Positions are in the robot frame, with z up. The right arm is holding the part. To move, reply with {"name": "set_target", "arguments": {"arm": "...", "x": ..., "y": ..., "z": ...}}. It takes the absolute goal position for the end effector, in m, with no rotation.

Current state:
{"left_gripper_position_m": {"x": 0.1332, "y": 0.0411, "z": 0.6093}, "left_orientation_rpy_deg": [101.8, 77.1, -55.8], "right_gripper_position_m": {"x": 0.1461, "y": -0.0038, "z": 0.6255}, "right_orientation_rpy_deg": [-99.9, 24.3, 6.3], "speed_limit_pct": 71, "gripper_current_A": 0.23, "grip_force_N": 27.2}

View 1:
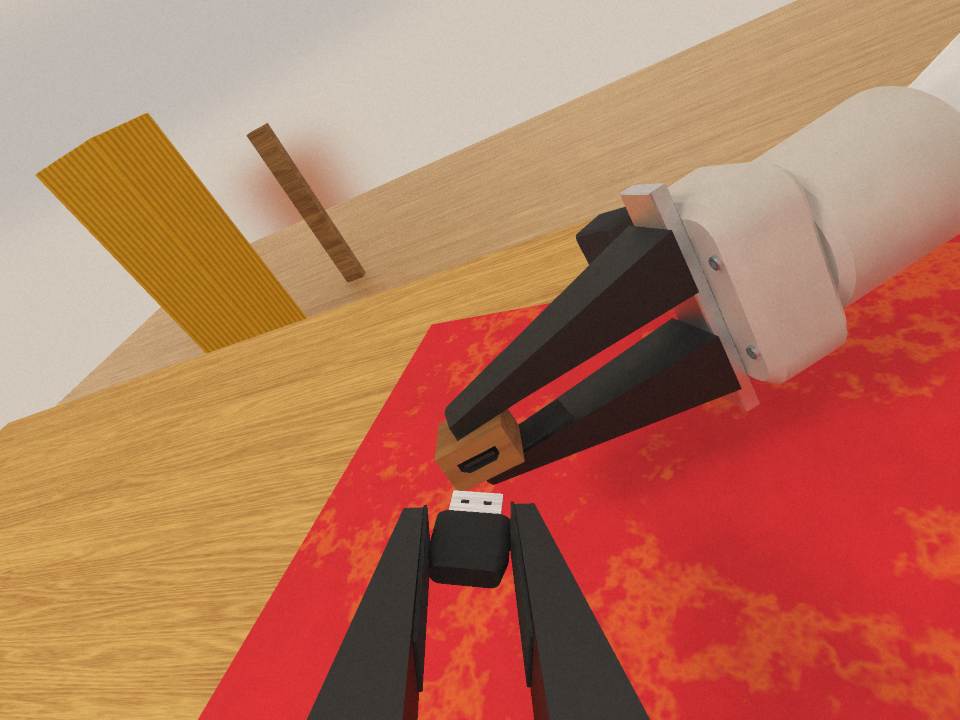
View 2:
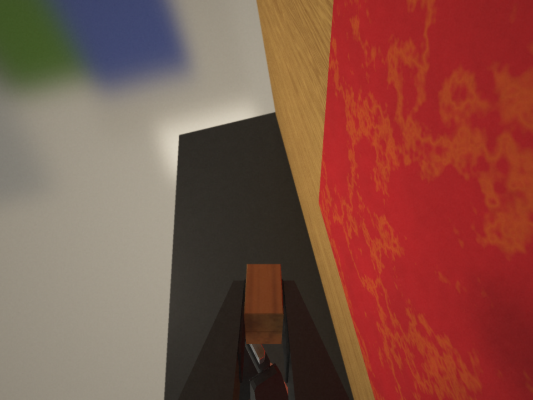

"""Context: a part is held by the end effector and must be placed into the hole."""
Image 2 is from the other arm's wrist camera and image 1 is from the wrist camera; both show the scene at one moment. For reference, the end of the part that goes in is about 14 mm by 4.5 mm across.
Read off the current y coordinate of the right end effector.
-0.0038 m
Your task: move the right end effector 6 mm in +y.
{"name": "set_target", "arguments": {"arm": "right", "x": 0.1461, "y": 0.0022, "z": 0.6255}}
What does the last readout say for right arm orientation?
[-99.9, 24.3, 6.3]
